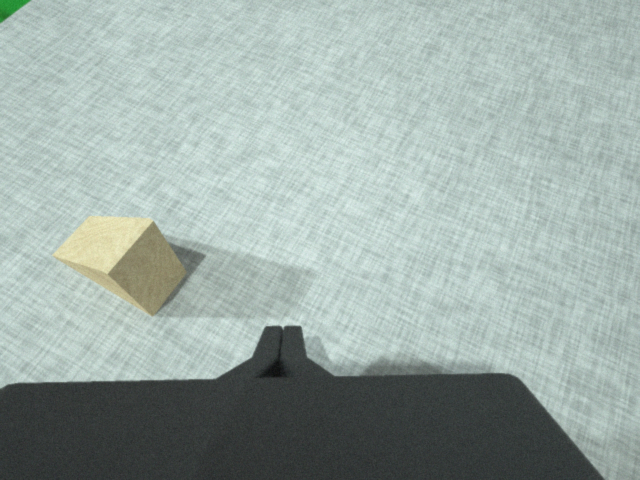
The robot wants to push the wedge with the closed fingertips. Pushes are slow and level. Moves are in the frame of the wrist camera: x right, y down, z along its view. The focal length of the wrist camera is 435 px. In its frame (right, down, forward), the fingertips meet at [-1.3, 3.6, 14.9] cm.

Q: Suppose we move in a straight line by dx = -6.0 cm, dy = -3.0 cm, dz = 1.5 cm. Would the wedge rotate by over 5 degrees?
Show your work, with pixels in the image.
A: The push goes from [283, 344] to [129, 255].
In the image, it goes mostly left.
The center of mass is at [121, 258]. Projected to the push's height, it's at [106, 242].
The push's line passes through the center of mass.
Pushing left, through the center of mass, slides it with almost no turn.
Answer: No.
